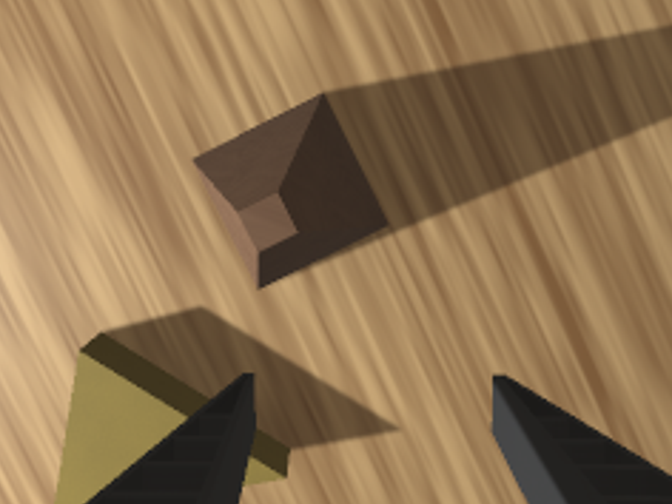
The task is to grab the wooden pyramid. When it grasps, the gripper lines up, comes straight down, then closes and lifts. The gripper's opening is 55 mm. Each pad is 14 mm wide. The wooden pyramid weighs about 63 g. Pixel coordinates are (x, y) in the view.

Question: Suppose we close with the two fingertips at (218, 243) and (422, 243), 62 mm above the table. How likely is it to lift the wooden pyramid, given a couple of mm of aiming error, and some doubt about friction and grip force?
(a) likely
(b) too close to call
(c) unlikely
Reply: b
